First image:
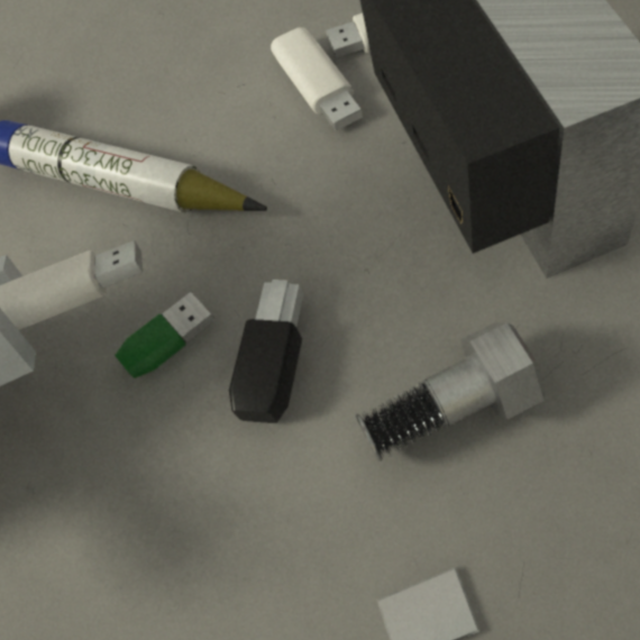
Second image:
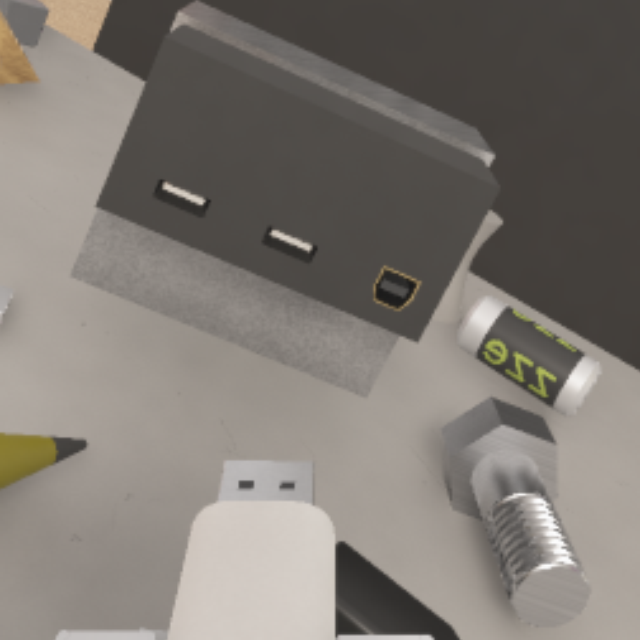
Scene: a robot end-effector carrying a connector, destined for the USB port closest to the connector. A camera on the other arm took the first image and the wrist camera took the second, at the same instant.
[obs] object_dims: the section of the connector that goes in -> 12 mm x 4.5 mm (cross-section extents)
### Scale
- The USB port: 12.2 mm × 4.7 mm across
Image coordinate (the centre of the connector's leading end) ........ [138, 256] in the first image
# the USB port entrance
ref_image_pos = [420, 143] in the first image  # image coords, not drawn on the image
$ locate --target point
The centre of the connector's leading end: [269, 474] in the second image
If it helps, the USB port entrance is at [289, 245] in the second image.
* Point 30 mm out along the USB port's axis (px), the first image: [328, 178]
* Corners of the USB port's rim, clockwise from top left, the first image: [412, 123], [427, 152], [429, 162], [413, 134]
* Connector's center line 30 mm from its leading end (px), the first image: [36, 296]
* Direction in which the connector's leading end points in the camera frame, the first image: [0.91, -0.39, 0.13]
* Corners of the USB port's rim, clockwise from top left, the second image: [268, 225], [318, 246], [309, 264], [260, 243]
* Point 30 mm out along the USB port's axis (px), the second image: [282, 297]
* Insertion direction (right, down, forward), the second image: [0.00, -0.28, 0.96]
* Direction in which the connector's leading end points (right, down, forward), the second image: [-0.01, -0.29, 0.96]
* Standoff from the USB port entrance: 89 mm
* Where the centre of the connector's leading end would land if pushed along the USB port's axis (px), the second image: [295, 247]
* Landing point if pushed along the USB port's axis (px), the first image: [422, 146]

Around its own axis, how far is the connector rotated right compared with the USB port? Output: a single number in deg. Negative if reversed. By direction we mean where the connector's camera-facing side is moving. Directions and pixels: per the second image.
-23

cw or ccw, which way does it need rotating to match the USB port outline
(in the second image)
cw

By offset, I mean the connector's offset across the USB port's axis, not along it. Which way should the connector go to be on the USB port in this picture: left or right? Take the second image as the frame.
left

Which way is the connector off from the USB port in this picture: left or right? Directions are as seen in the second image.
right

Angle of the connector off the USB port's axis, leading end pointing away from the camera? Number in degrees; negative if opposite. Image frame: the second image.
0
